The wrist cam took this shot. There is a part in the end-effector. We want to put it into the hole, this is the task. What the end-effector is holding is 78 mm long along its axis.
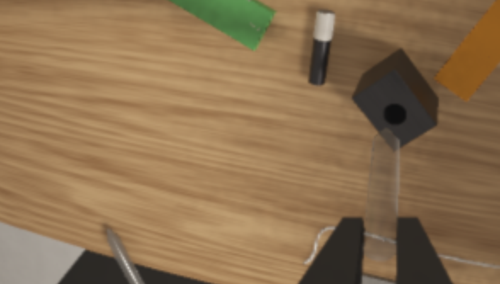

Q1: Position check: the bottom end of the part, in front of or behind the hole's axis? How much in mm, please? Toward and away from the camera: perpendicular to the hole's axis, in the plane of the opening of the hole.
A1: In front, 7 mm
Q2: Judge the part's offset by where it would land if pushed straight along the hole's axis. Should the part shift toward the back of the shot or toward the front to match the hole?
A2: Toward the back
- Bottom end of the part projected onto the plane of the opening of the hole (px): (394, 101)
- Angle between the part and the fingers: 0 degrees
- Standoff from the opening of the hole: 35 mm
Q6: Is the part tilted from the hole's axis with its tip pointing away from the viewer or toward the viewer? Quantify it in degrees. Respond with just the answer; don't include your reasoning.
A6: Toward, 4 degrees
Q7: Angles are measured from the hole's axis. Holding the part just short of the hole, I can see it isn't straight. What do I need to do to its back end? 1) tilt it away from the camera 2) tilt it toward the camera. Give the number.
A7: 2
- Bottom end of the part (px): (386, 130)
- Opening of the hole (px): (394, 114)
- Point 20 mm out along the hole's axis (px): (391, 130)
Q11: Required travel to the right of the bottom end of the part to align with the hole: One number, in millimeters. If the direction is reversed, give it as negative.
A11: 2
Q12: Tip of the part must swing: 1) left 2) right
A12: 2
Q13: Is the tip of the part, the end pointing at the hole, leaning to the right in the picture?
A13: No
